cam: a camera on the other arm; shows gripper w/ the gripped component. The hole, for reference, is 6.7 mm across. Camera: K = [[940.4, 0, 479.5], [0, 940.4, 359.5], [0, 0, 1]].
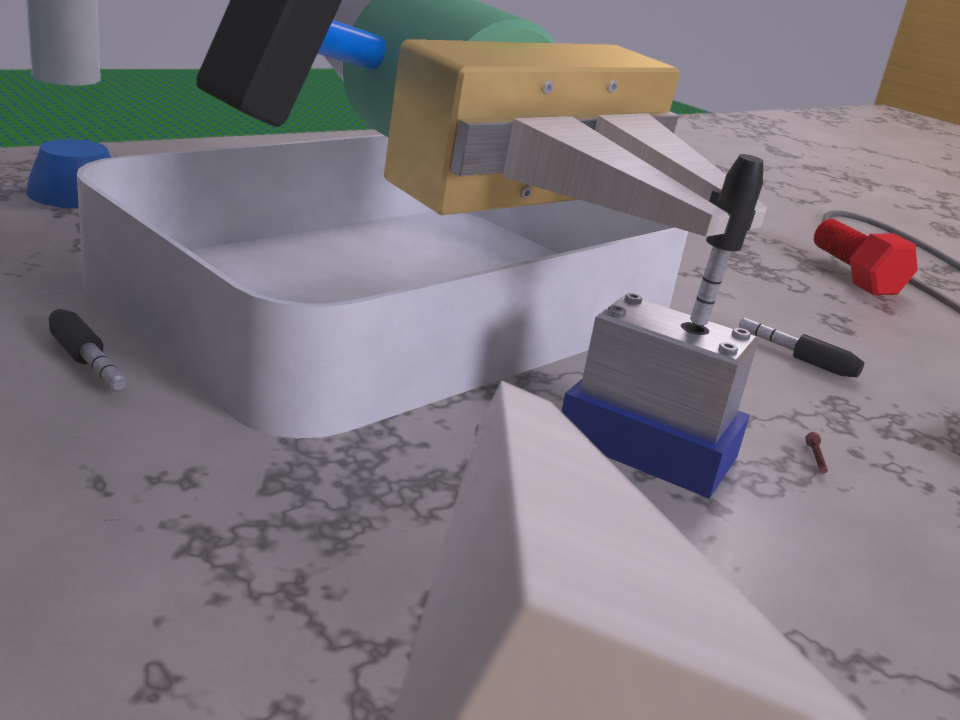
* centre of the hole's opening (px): (695, 328)
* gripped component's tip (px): (698, 323)
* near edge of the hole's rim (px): (694, 332)
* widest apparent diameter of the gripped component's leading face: 13 px
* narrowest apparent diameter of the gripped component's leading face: 5 px
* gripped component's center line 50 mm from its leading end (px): (742, 186)
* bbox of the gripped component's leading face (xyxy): [691, 320, 704, 326]
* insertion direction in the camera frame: [-0.13, 0.88, 0.45]
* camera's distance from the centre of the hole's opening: 33.7 cm
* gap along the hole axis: 2.3 mm
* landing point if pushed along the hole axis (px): (696, 328)
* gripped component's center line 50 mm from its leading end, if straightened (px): (734, 184)
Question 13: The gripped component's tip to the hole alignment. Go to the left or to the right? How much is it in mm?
left, 0.5 mm
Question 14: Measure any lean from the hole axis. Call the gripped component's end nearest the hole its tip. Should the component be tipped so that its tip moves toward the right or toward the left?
Its tip should move toward the right.
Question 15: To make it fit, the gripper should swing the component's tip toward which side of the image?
Right
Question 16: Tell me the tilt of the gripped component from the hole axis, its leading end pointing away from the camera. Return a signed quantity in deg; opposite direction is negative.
+2
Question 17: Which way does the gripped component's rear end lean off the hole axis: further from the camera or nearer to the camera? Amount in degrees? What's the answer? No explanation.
nearer, 2°
